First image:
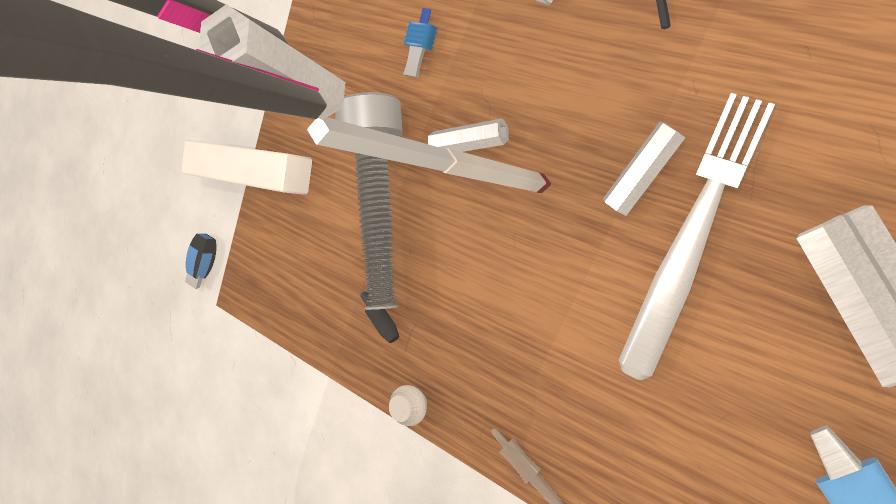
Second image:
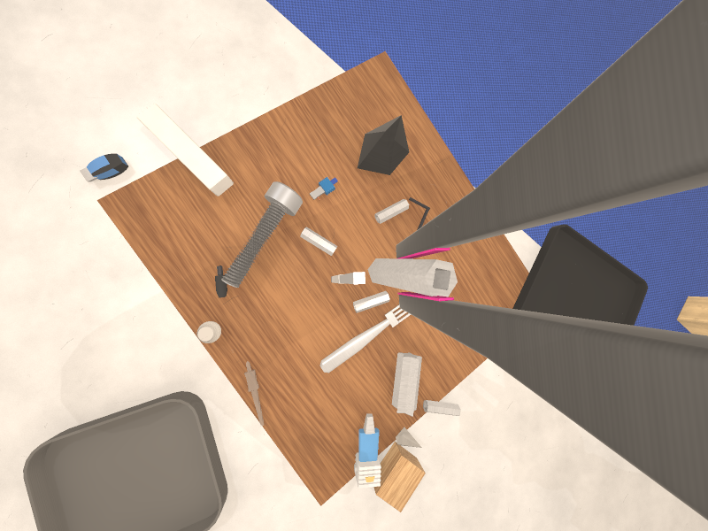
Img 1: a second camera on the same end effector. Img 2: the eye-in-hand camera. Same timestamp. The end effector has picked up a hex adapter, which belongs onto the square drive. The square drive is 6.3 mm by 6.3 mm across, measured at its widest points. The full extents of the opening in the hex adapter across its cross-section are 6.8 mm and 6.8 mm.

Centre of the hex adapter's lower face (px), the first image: (325, 95)
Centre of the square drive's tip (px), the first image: (318, 129)
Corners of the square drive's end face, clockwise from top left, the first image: (319, 114), (329, 130), (316, 145), (306, 129)
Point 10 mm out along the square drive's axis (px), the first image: (292, 123)
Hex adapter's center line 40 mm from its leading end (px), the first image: (235, 43)
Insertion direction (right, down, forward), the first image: [0.52, 0.00, 0.85]
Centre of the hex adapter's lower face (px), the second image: (379, 271)
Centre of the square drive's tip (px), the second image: (359, 278)
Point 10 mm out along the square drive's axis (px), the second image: (363, 277)
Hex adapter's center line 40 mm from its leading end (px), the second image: (433, 278)
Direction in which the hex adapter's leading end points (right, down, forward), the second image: [-0.37, -0.04, 0.93]
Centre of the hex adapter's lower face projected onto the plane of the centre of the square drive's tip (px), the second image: (377, 271)
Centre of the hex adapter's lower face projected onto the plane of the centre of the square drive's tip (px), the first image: (334, 98)

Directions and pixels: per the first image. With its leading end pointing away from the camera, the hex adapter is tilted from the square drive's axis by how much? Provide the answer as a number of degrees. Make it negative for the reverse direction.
12

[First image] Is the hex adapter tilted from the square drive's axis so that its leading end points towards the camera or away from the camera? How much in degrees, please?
Away, 12°

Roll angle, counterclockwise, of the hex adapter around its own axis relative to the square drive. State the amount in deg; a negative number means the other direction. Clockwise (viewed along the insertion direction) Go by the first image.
-11

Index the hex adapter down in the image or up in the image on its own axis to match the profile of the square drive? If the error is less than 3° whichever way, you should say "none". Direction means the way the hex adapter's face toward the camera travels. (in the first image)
Up

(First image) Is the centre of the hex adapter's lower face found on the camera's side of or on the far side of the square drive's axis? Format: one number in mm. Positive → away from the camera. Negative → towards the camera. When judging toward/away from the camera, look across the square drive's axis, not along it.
-3.4

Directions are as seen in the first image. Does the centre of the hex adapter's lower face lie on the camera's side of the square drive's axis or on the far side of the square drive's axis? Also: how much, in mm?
Camera's side, 3.4 mm
